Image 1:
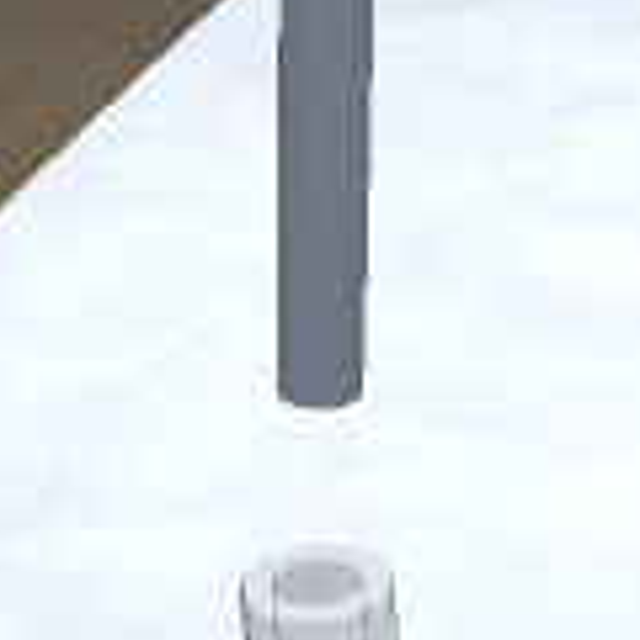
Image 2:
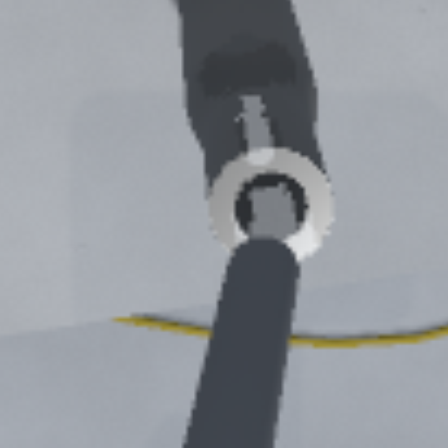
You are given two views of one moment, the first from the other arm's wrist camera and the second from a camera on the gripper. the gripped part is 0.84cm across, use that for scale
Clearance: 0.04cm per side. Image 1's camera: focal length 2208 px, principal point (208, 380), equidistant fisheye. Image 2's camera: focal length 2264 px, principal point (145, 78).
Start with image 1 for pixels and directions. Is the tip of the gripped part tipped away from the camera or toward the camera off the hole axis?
away
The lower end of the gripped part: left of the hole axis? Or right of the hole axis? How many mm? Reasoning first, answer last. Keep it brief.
Tip at (319, 388), hole at (316, 581)
Gap along the axis ≈ 22.0 mm
Pushed straight in, it lands at (337, 582)
Its miss has a component of 21.2 px right
Scale that way ≈ 9.91 px/mm
Offset = 21.2 / 9.91 = 2.1 mm
Answer: 2.1 mm right
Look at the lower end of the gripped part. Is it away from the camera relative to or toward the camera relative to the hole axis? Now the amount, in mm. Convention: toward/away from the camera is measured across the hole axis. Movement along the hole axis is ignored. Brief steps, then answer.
Image 1: tip at (319, 388), hole at (316, 581)
Image 2: tip at (263, 270), hole at (271, 207)
Let g be the gap along the axis, d the offset away from image 1's camera, and s the offset to the right in image 1
s ≈ 2.1 mm
In image 1 it looks 18.6 mm out along the axis: 0.86 g + 0.51 d = 18.6
In image 2 it looks 7.0 mm out along the axis: 0.3 g + 0.85 d + 0.43 s = 7.0
Solving: g = 22.0 mm, d = -0.6 mm
Answer: 0.6 mm toward
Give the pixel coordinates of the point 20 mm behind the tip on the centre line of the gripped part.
(323, 200)
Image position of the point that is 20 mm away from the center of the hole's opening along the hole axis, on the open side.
(299, 406)
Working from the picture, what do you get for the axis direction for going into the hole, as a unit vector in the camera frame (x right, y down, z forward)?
[0.10, 0.90, 0.43]
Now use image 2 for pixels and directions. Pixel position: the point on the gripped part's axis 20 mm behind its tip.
(251, 332)
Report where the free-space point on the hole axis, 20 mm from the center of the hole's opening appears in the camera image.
(280, 258)
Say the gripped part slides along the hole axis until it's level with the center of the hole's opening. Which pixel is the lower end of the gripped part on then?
(254, 214)
